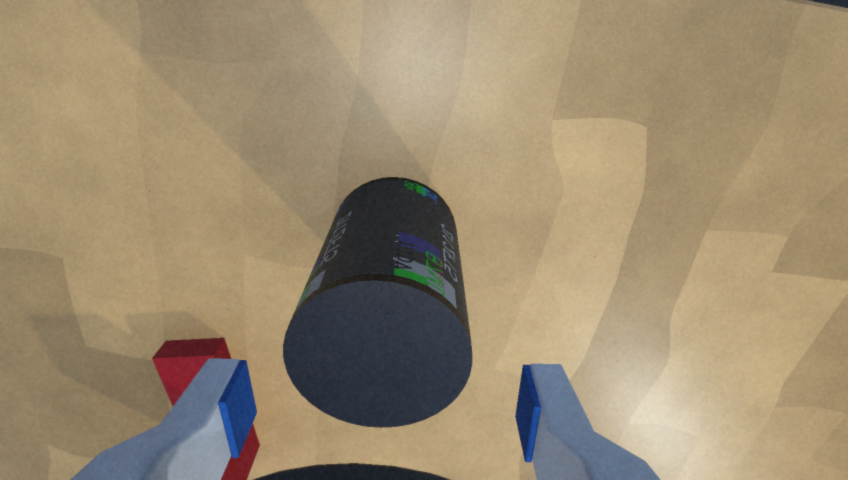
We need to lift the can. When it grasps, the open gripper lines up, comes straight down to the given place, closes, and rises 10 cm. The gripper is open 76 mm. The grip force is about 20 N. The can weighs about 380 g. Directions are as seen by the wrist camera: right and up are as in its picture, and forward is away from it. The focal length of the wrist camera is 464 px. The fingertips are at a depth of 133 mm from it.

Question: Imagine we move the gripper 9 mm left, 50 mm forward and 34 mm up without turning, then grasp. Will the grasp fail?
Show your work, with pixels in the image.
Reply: Open fingertips: (276, 258) and (468, 261)
Their height above the table: 91 mm
Way in: clear.
The fingers overlap it by 19 mm from their tips.
They meet a corner or a slope.
That's too steep for friction to hold.
Answer: Yes
